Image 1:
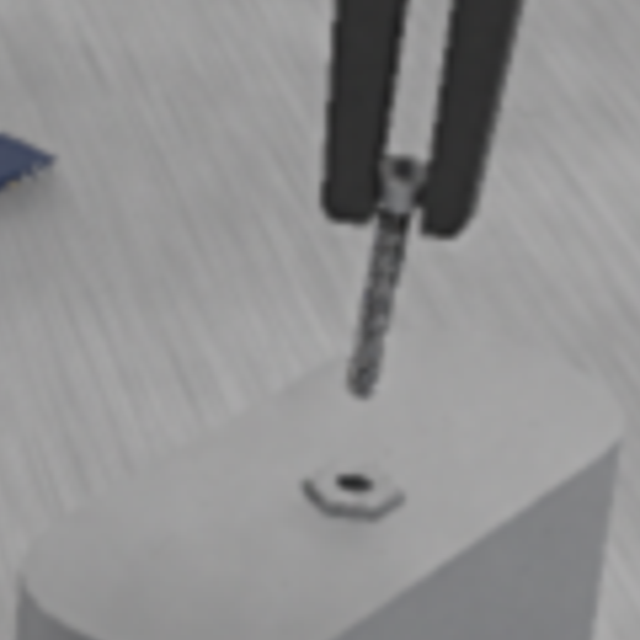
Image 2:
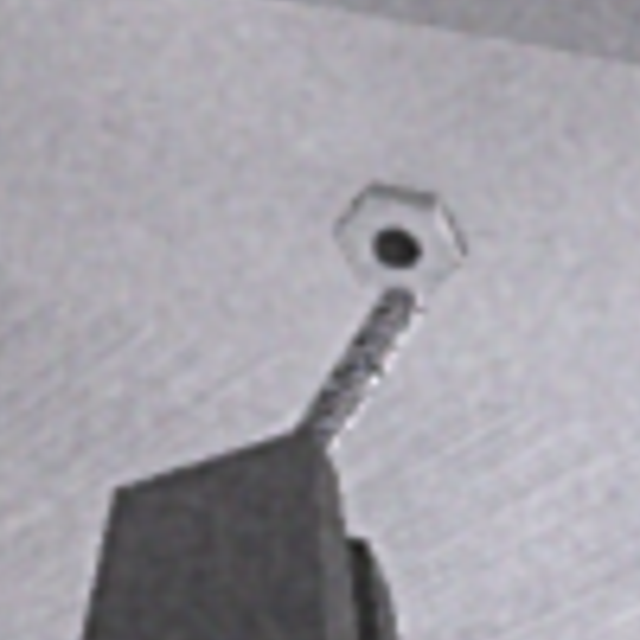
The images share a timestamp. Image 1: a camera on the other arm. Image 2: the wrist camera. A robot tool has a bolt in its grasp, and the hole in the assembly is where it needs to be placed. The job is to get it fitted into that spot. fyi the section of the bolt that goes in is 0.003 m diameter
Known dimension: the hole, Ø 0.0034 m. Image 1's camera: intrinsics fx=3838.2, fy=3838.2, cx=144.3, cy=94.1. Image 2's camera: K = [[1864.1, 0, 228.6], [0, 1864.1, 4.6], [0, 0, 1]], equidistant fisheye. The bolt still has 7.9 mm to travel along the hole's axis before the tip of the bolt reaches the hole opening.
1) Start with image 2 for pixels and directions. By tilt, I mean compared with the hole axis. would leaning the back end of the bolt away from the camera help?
no
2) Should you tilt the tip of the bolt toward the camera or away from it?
away
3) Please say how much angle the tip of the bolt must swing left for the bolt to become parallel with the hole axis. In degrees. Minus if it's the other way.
7
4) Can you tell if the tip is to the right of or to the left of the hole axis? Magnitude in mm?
Right, 1.8 mm
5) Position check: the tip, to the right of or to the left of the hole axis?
Right
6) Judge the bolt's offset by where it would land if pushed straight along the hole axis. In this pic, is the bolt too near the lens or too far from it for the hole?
Too near
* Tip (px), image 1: x=361, y=388
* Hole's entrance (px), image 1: x=354, y=483
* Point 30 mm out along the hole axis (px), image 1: x=388, y=175
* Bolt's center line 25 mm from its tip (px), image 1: x=404, y=169
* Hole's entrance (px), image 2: x=396, y=248
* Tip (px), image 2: x=404, y=301
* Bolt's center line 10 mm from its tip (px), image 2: x=333, y=411
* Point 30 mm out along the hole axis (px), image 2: x=260, y=547
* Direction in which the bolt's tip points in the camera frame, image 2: [0.47, -0.54, 0.69]
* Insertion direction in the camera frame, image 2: [0.31, -0.43, 0.85]
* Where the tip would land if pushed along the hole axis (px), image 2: x=432, y=233
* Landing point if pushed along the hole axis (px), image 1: x=352, y=467
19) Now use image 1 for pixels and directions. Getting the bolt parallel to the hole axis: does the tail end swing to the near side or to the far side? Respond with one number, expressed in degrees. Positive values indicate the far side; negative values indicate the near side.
14
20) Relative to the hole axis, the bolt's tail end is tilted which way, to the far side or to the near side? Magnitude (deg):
Near side, 14°
